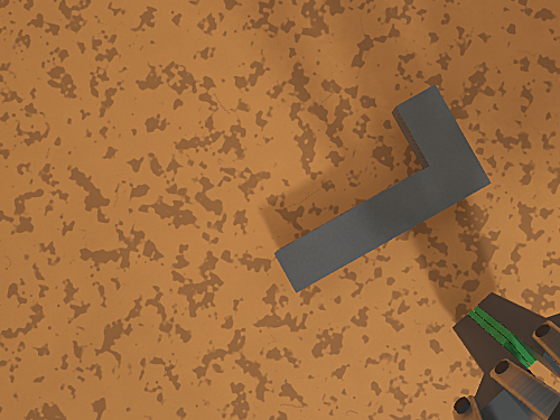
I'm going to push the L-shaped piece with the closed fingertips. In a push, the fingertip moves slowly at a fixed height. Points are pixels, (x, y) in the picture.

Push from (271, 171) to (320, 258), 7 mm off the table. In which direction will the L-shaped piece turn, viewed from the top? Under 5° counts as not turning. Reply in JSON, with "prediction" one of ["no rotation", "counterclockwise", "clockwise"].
{"prediction": "counterclockwise"}
